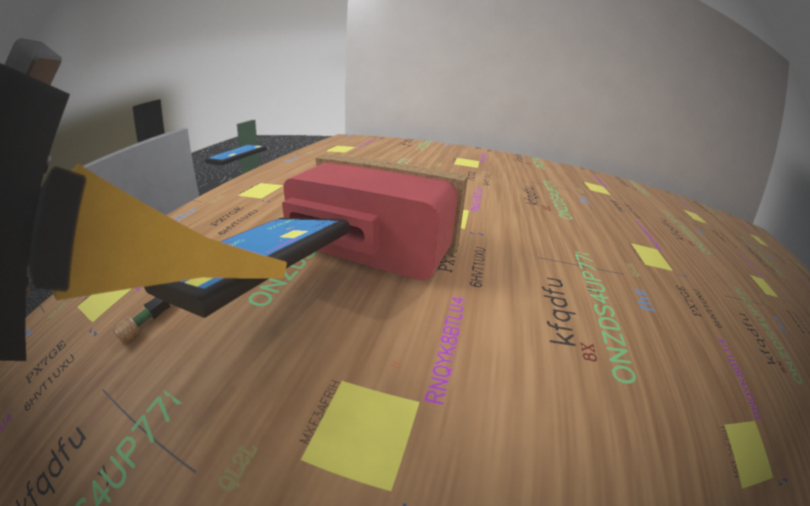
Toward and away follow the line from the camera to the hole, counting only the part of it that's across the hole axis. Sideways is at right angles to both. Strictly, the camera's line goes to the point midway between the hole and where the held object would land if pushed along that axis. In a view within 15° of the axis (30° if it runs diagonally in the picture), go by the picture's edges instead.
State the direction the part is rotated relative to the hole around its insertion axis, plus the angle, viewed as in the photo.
counterclockwise, 9°
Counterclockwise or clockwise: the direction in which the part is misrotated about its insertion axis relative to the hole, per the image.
counterclockwise
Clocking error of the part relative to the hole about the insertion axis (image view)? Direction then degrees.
CCW 9 deg
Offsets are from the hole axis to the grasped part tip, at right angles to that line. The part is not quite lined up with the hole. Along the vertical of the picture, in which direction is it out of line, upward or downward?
Upward
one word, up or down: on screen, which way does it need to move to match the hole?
down
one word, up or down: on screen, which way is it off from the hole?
up
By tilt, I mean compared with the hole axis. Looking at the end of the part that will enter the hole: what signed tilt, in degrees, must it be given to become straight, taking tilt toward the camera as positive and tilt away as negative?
7°
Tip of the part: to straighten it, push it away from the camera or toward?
Toward
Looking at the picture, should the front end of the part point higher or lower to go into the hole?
higher
